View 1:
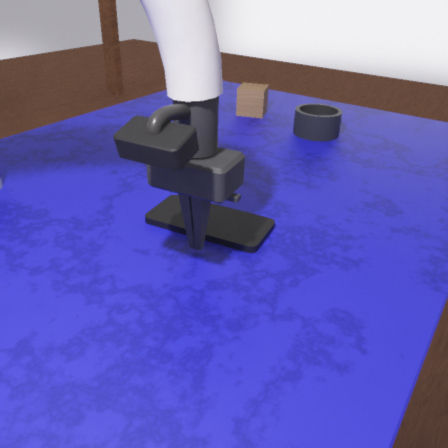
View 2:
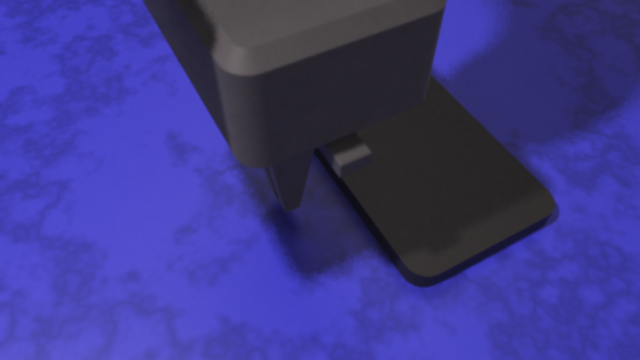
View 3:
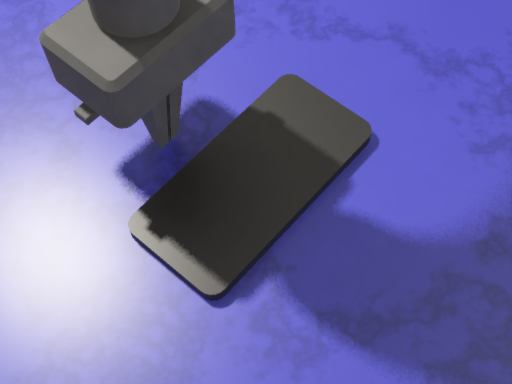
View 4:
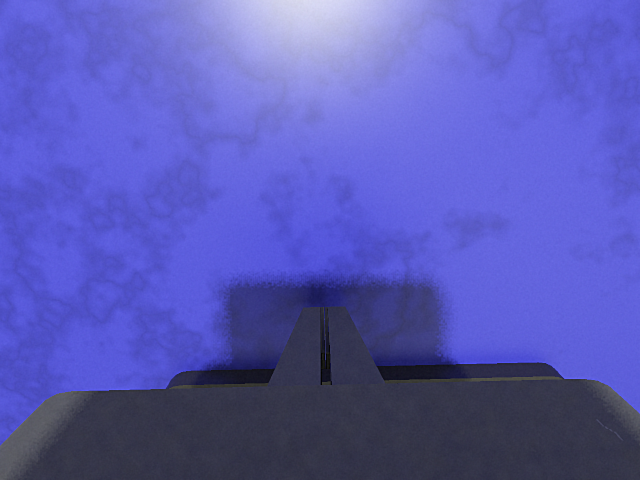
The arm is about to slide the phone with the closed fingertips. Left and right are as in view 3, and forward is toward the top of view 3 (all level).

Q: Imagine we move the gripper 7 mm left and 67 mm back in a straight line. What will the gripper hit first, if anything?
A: The phone
